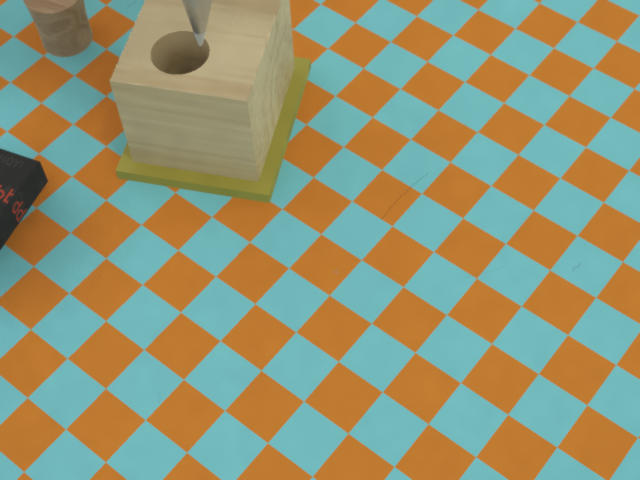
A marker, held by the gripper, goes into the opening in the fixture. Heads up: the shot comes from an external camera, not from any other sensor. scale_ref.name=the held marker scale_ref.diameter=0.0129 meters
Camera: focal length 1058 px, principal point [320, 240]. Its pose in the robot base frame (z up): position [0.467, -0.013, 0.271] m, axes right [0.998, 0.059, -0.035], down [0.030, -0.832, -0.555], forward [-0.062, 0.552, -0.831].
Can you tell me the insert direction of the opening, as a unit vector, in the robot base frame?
[0.00, 0.00, -1.00]

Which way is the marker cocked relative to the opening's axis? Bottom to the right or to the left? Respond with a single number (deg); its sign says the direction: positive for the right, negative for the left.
-4

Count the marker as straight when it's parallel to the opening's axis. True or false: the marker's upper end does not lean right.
false

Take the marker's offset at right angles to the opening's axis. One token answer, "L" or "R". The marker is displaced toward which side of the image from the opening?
R

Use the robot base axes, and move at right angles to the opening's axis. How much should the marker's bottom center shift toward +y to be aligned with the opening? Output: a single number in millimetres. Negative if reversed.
-0.8

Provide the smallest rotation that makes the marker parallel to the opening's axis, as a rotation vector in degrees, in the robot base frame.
[-2, -5, 0]

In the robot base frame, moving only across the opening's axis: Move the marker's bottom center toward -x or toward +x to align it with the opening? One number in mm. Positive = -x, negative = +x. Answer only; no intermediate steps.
+6.3

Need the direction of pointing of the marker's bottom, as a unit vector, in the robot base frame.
[-0.09, 0.04, -1.00]

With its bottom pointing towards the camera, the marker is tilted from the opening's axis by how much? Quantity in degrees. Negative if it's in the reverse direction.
-4

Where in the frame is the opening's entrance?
[180, 52]

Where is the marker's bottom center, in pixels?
[200, 44]

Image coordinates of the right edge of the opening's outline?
[209, 47]

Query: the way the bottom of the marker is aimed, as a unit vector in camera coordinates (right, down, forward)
[-0.05, 0.52, 0.86]

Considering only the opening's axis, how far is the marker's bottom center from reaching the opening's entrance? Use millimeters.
2.8 mm

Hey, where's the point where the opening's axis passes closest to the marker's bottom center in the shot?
[178, 45]

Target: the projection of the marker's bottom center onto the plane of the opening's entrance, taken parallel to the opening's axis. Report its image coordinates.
[201, 50]
